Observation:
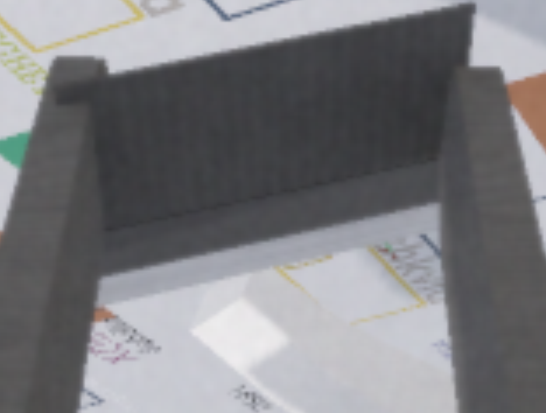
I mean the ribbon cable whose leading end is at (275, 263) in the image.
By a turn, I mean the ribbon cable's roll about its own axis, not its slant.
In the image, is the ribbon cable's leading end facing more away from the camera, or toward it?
Away
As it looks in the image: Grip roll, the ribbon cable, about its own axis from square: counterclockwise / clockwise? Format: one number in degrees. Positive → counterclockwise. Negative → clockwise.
14.6
